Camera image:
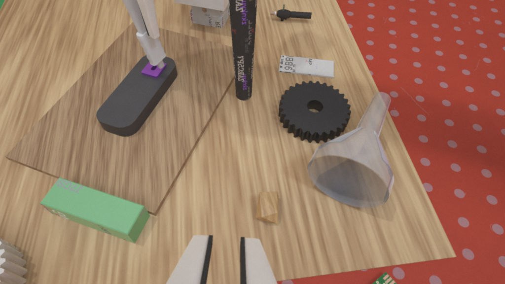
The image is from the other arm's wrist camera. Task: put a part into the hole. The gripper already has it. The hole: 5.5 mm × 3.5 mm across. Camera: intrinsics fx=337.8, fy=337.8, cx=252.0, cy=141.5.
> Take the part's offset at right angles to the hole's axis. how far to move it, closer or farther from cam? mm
farther, 4 mm

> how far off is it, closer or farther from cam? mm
closer, 4 mm

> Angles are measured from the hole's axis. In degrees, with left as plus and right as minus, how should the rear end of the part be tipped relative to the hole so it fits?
-8°

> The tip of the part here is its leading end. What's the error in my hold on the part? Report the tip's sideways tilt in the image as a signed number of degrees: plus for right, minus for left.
8°

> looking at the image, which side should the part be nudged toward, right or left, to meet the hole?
left

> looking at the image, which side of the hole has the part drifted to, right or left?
right

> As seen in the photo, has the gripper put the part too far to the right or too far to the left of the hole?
It has put it too far to the right.
